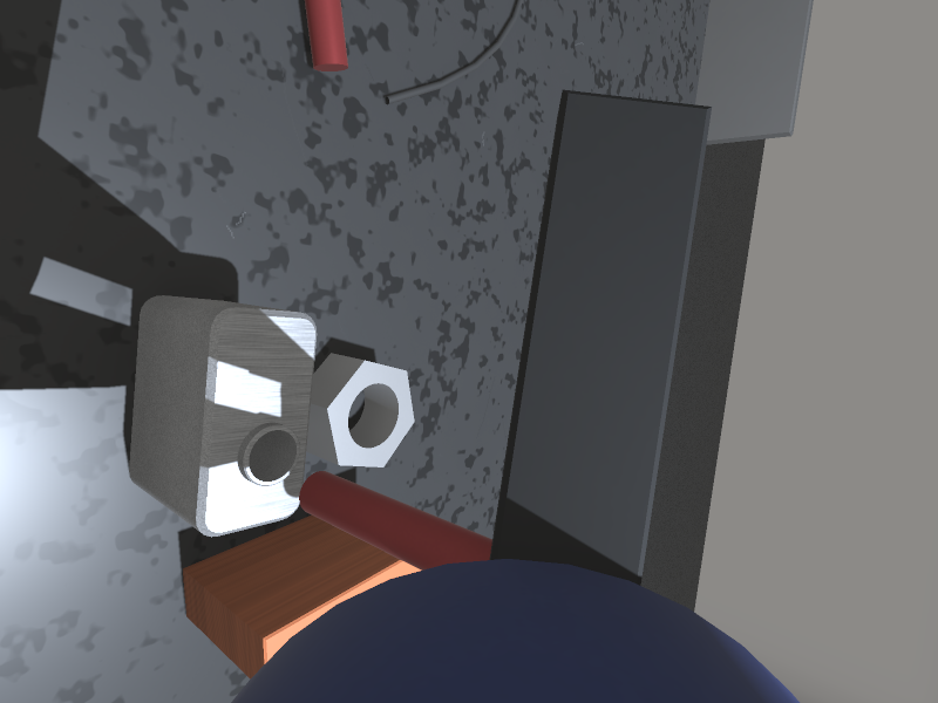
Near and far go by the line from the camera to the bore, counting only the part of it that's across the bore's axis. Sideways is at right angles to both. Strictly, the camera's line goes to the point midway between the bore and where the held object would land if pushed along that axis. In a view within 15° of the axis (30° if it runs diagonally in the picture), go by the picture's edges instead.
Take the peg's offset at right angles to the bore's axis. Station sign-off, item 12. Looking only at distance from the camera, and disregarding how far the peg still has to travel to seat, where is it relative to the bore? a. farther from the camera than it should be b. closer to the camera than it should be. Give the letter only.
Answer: a
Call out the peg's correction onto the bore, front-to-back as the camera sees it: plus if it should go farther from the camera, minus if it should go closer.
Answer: -15.4 mm
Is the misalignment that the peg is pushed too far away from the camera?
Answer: Yes
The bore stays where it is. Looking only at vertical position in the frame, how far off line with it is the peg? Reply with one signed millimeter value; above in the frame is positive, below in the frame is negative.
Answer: -3.4 mm
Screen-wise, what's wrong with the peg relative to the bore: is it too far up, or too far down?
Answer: It's too far down on the screen.
